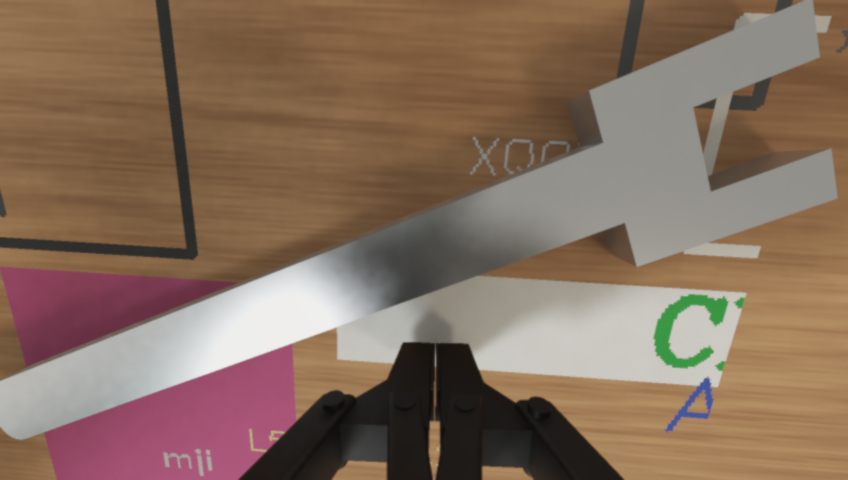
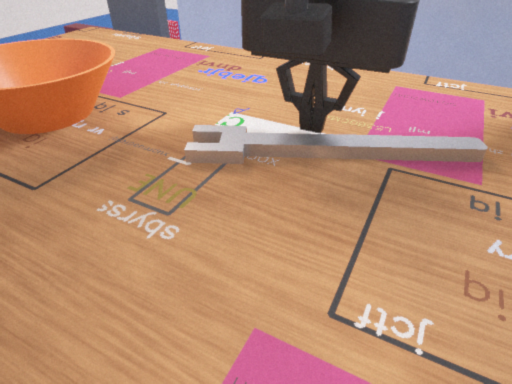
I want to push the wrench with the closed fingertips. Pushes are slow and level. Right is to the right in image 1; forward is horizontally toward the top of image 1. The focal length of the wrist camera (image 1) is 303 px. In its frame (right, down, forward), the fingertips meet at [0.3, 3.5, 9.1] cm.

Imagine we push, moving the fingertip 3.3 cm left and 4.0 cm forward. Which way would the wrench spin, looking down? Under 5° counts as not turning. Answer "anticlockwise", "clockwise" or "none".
clockwise

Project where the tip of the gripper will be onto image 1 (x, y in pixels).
[314, 222]
